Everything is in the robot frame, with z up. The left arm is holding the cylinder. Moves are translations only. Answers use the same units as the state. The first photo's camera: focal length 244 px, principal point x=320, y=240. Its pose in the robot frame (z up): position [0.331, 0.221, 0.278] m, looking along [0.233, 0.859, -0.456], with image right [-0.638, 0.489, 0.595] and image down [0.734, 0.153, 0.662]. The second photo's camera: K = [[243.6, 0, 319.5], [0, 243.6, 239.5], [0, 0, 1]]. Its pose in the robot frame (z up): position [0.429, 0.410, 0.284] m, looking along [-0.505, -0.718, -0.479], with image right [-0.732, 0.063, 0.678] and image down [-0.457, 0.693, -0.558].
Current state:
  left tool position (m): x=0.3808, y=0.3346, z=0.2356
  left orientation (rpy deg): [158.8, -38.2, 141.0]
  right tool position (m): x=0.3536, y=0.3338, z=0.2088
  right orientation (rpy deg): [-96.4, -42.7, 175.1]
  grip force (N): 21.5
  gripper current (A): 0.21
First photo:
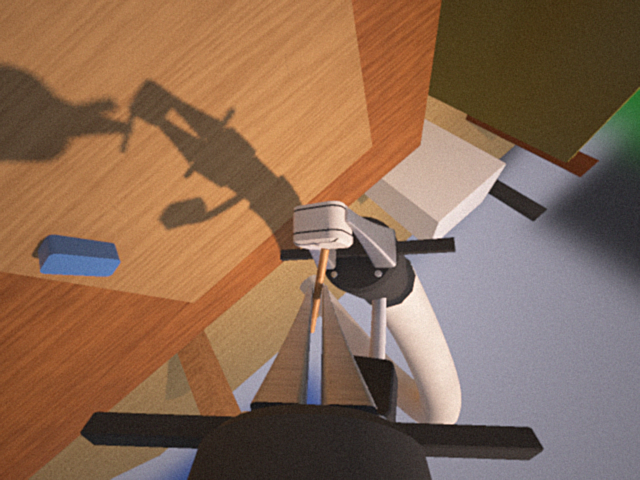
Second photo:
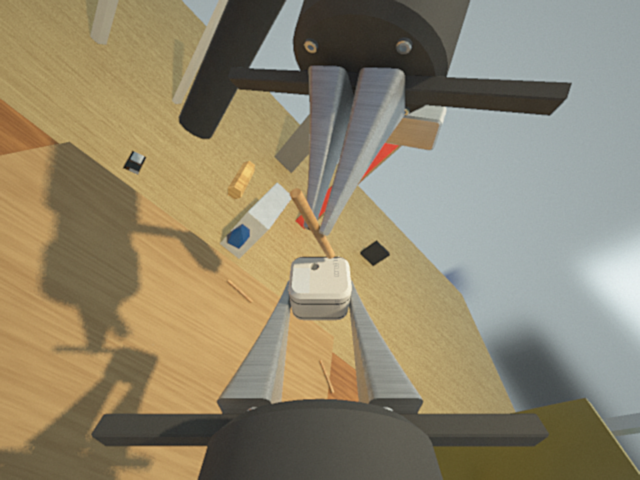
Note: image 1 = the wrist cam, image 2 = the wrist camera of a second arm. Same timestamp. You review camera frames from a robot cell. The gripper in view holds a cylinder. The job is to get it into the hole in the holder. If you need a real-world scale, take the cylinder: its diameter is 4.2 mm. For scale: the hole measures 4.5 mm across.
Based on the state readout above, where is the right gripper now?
x=0.3536, y=0.3338, z=0.2088

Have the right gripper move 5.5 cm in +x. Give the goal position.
x=0.4086, y=0.3338, z=0.2088
